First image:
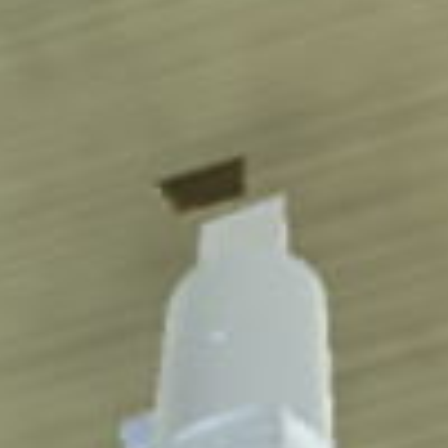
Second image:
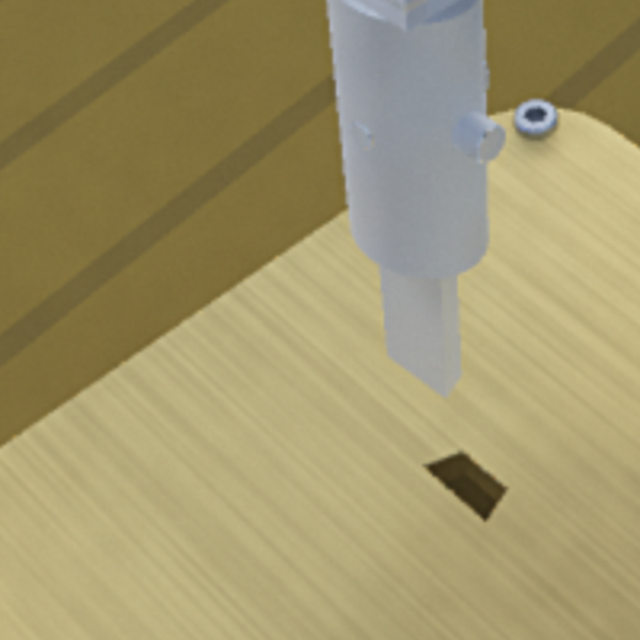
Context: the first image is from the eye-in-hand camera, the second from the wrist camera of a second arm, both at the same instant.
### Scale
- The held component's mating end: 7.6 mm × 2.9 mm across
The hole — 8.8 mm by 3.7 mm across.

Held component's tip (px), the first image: (249, 223)
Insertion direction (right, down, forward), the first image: [0.08, -0.14, 0.99]
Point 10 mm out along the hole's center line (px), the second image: (457, 416)
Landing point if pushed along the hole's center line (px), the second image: (443, 448)
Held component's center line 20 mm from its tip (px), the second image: (417, 201)
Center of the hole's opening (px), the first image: (205, 188)

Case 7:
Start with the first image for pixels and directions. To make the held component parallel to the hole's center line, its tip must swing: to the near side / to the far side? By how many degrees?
5° to the far side
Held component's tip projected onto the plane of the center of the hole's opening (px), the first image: (256, 182)
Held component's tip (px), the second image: (428, 369)

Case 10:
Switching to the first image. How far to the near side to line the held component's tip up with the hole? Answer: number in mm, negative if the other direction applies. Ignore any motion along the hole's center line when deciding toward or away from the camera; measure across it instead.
-2
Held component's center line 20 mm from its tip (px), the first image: (245, 330)
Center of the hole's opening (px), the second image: (469, 481)

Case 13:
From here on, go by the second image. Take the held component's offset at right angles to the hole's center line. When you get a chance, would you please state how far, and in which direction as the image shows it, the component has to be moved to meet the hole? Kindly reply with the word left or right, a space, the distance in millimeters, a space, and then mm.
right 2 mm
